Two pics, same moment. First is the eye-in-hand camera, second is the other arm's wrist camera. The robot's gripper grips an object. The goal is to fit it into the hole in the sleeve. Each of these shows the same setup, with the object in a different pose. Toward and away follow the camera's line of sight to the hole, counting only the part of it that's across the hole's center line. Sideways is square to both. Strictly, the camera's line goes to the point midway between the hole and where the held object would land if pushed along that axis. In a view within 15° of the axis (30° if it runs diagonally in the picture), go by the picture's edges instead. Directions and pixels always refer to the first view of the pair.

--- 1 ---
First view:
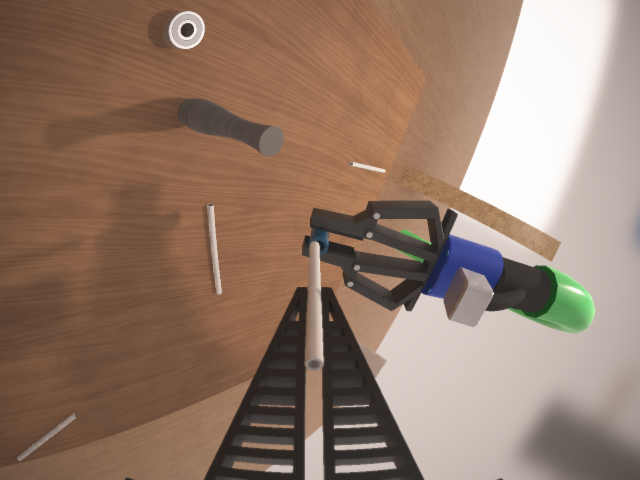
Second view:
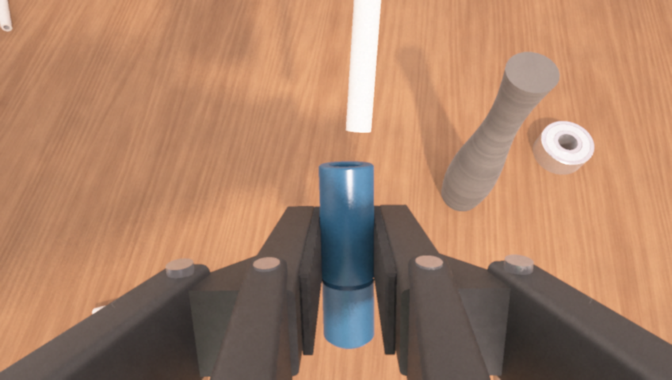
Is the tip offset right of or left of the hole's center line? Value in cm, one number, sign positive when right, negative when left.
-0.26
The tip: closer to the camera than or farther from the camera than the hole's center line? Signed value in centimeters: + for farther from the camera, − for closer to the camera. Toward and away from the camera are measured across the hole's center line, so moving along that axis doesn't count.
-0.37
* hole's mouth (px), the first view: [318, 246]

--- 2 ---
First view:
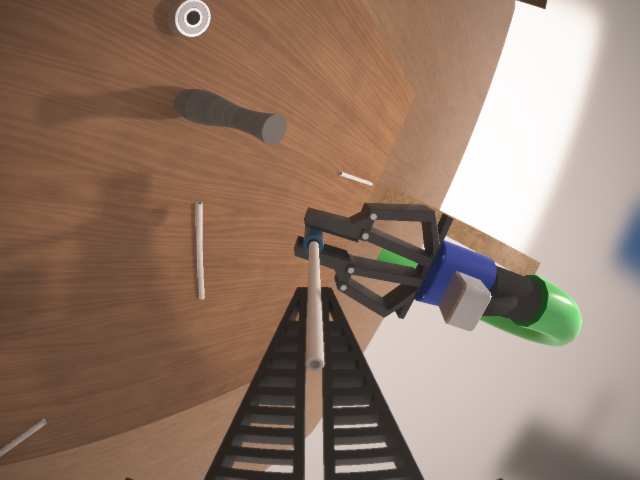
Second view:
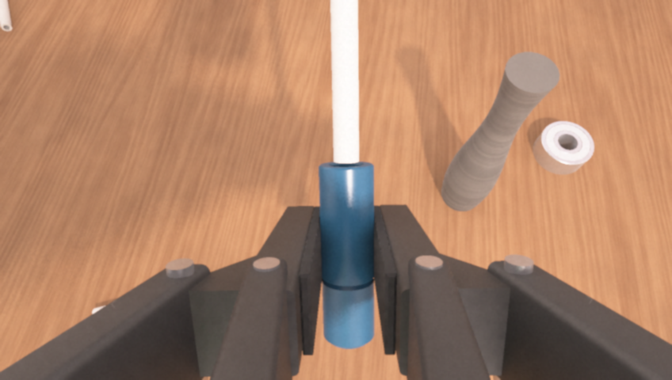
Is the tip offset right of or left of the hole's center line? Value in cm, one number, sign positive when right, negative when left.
0.03
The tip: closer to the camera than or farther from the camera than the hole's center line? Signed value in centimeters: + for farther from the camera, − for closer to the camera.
0.00
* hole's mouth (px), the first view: [313, 245]

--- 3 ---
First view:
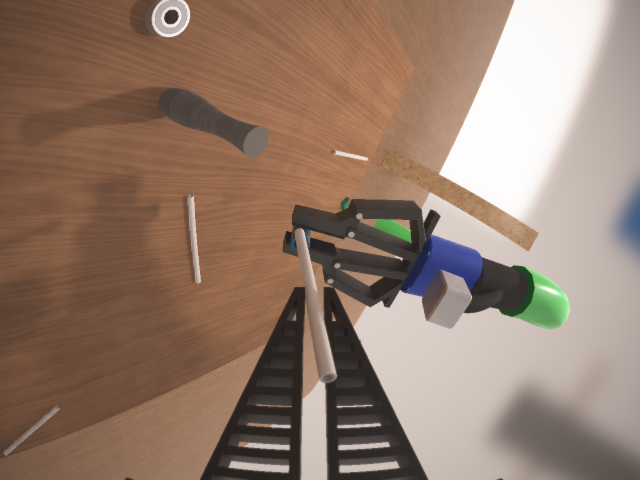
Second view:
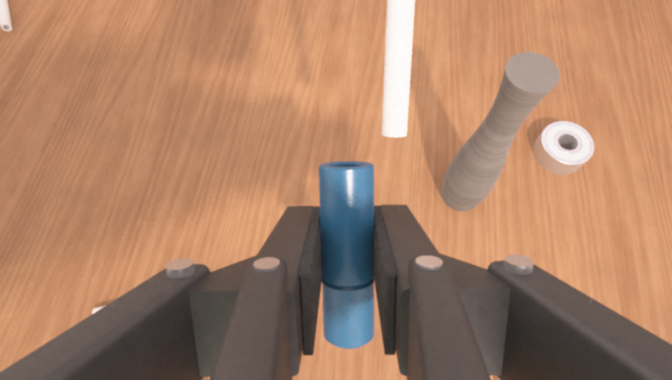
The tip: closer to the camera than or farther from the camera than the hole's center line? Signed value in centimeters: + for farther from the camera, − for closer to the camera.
-1.27
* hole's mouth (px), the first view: [299, 245]

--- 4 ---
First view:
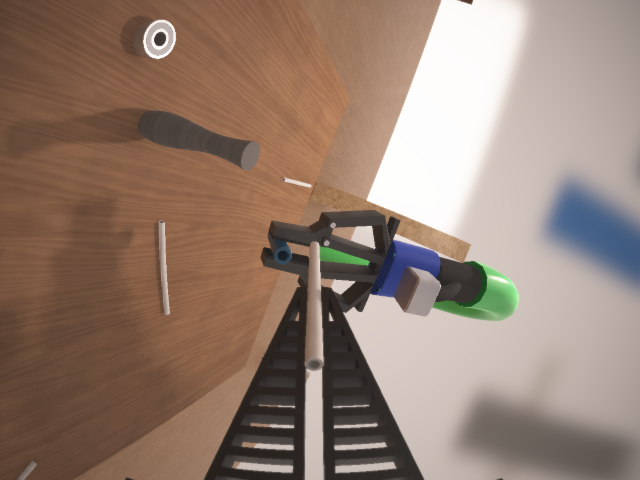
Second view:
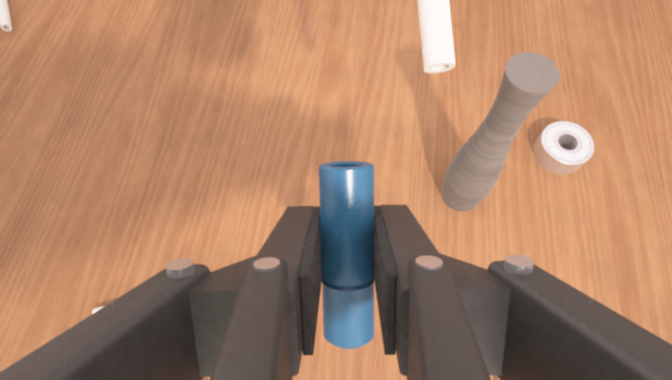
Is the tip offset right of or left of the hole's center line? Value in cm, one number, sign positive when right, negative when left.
2.23
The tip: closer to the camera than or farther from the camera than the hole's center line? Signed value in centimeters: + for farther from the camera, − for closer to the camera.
-0.54
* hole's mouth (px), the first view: [283, 255]

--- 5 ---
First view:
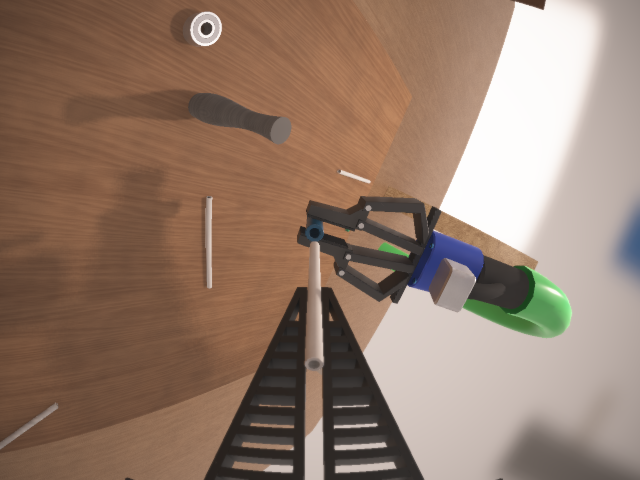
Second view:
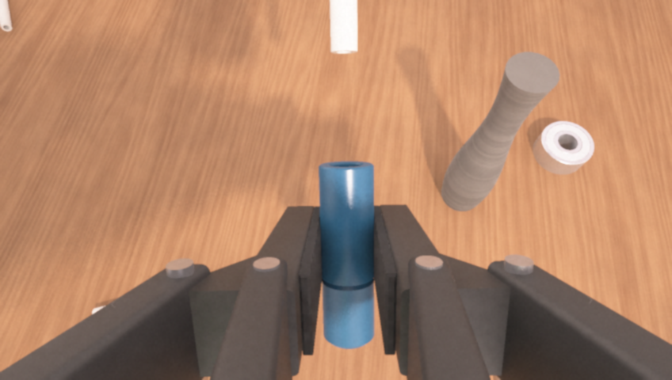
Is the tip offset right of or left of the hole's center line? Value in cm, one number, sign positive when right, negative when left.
0.00
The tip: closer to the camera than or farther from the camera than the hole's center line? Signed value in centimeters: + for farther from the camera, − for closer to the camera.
0.00
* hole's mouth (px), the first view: [314, 233]
